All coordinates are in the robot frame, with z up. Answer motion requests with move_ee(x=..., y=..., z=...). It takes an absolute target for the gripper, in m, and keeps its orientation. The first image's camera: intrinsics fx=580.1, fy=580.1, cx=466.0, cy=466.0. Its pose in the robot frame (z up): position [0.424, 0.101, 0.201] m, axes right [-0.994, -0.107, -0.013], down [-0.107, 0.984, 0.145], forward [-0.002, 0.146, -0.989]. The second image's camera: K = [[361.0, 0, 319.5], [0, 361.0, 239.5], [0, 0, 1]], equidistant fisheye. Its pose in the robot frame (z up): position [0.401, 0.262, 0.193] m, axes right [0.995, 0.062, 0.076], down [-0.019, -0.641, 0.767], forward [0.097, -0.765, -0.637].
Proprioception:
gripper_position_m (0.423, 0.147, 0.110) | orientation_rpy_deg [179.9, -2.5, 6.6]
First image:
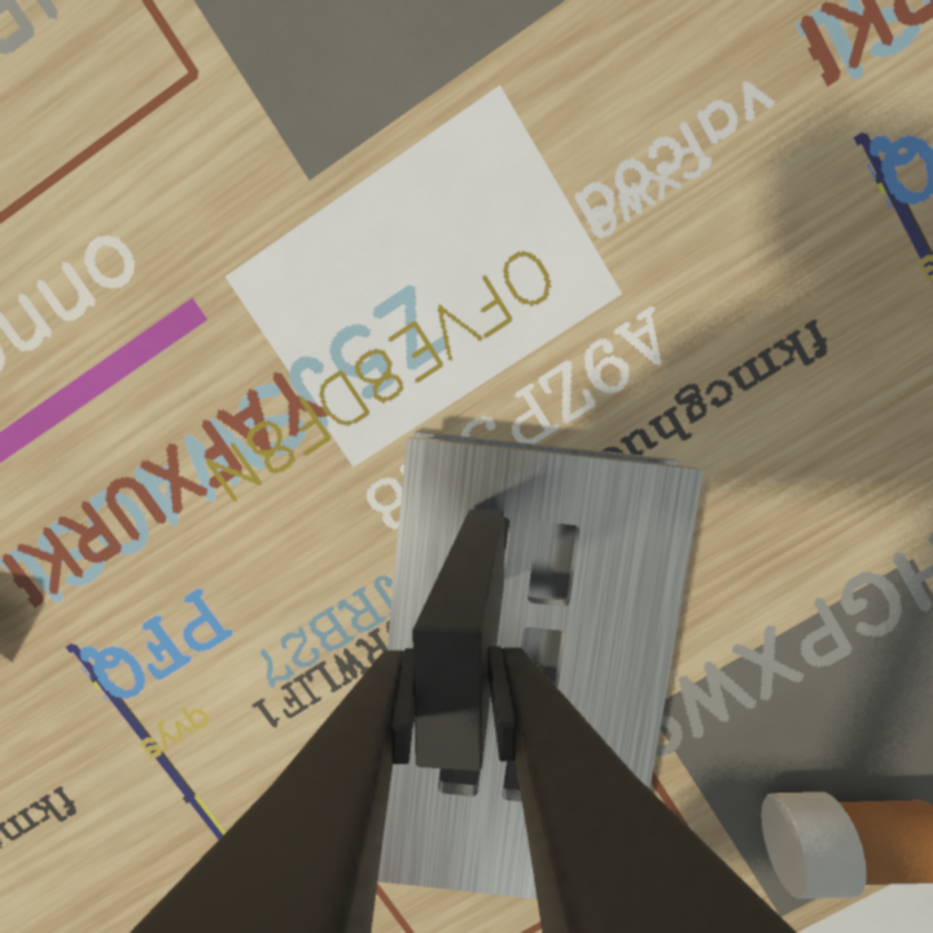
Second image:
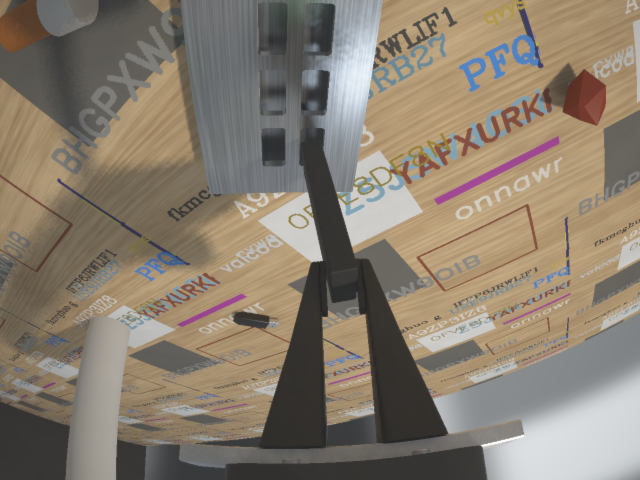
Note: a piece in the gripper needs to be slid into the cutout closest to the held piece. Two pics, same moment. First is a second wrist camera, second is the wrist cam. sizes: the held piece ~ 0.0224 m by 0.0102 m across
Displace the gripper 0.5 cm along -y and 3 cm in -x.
move_ee(x=0.393, y=0.142, z=0.110)
